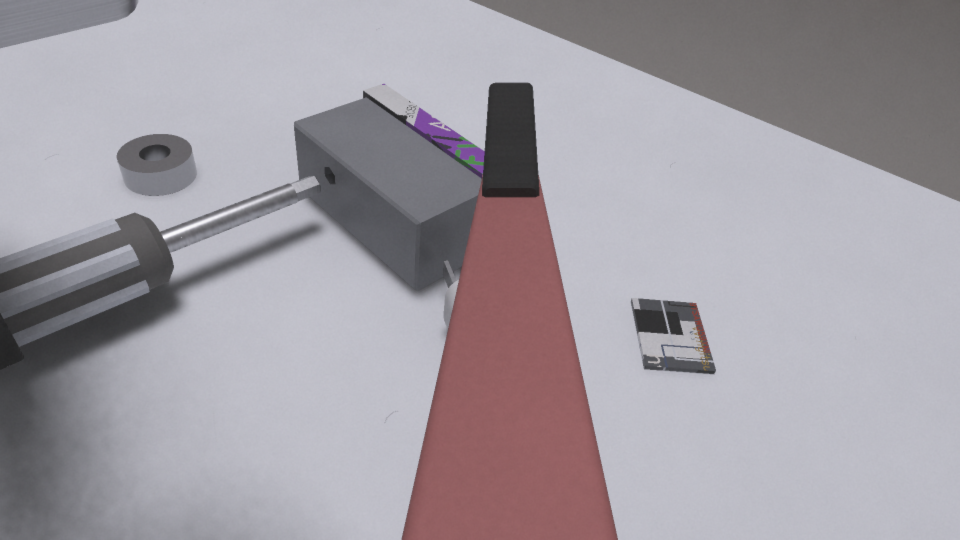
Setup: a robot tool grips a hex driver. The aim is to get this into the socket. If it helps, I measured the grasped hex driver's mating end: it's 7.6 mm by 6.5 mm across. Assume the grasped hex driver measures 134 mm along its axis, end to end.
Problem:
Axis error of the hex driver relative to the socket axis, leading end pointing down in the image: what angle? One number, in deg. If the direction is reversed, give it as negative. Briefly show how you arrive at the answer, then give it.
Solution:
Leading end at [316, 183]
50 mm back along its center line: [184, 234]
If it were straight, that would be at [186, 236]
The difference has a component of 1.7 px up in the image
At about 3.11 px/mm, that's 1.7 / 3.11 = 0.5 mm
Its rear end leans asin(0.5 / 50) = 1° that way, so its leading end points down in the image
=> 1

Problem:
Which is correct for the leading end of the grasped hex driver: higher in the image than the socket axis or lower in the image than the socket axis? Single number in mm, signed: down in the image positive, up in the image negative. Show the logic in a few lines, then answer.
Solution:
Leading end at [316, 183], socket at [329, 175]
Gap along the axis ≈ 4.8 mm
Pushed straight in, it lands at [327, 179]
Its miss has a component of 2.4 px down in the image
Scale that way ≈ 2.76 px/mm
Offset = 2.4 / 2.76 = 0.9 mm
=> 0.9

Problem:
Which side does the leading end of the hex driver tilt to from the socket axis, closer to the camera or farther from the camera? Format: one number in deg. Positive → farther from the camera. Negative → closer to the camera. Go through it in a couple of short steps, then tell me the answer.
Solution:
If it were straight, the hex driver would be seen about 66° from end-on
It's seen about 67° from end-on
Its rear end leans 67 - 66 = 1° farther from the camera, so its leading end points closer to the camera
=> -1

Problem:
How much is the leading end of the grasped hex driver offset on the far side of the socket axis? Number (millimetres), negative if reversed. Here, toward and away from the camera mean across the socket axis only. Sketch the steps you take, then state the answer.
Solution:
Leading end at [316, 183], socket at [329, 175]
Gap along the axis ≈ 4.8 mm
Pushed straight in, it lands at [327, 179]
Its miss has a component of 3.8 px farther from the camera
Scale that way ≈ 1.17 px/mm
Offset = 3.8 / 1.17 = 3.2 mm
=> 3.2

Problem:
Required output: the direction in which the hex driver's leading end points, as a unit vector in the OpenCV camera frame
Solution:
[0.74, -0.41, 0.53]
